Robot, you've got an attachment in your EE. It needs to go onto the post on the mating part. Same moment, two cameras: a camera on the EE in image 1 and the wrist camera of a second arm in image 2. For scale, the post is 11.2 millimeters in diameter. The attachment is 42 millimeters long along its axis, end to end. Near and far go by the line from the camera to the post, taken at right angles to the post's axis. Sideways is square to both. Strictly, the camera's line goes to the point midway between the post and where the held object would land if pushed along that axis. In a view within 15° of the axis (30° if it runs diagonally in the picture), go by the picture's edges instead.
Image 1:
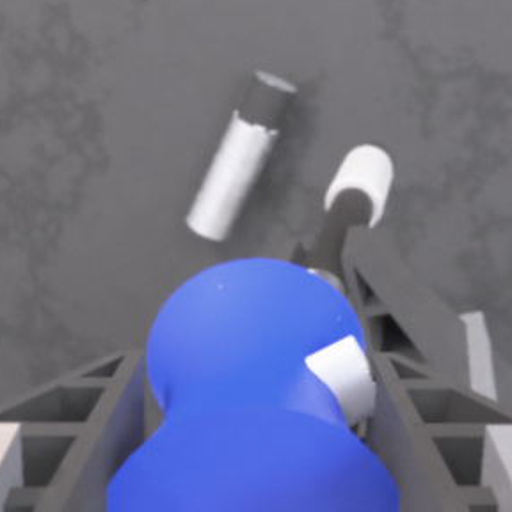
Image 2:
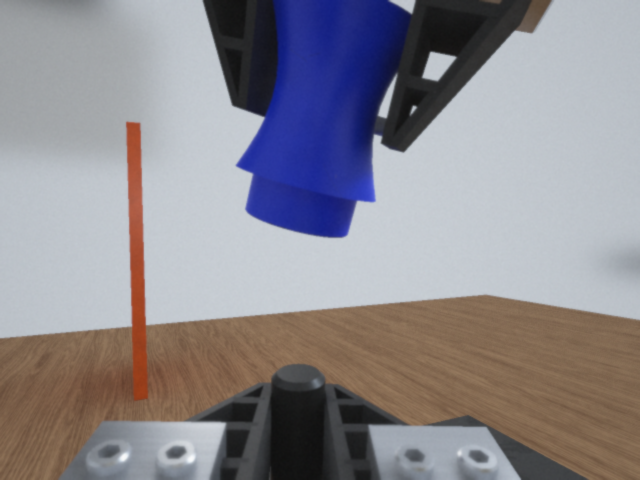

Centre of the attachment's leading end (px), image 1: (257, 329)
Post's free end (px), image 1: (316, 299)
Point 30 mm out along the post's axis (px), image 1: (281, 385)
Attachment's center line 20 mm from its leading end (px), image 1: (255, 409)
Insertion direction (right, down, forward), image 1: [0.20, -0.18, 0.96]
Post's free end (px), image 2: (298, 372)
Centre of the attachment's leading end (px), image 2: (296, 221)
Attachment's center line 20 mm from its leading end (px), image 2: (319, 129)
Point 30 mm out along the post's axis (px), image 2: (301, 227)
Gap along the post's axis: 30.1 mm
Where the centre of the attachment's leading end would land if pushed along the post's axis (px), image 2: (294, 354)
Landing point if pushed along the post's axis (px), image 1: (297, 254)
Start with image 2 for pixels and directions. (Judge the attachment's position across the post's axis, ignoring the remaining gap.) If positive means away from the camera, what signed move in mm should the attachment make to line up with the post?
-9.5 mm
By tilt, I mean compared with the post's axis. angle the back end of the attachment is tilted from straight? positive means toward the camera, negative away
+5°
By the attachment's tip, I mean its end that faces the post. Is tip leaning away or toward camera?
away
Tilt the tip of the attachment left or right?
Right
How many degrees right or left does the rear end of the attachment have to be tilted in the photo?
13° left.
